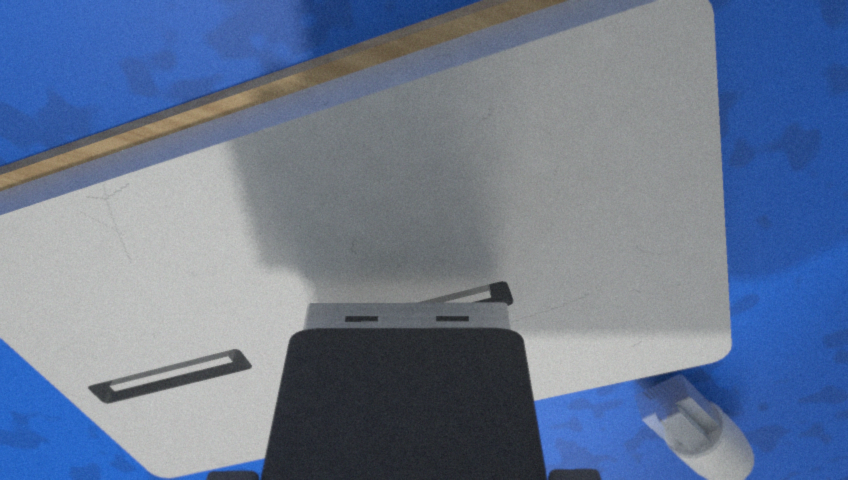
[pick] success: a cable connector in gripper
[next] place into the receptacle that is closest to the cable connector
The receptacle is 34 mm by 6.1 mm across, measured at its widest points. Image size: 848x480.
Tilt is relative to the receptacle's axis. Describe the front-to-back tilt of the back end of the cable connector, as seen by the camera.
Leaning away from the camera
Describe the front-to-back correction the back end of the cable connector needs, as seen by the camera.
Leaning toward the camera
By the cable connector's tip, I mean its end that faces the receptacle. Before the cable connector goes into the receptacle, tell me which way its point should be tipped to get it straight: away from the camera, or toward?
Away
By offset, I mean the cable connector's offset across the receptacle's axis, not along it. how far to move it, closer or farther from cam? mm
farther, 4.8 mm
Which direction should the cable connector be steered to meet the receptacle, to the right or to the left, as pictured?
It should be steered to the right.
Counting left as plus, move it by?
-1.9 mm
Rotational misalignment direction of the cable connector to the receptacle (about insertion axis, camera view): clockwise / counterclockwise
clockwise
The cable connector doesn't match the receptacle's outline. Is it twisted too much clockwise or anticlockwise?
clockwise
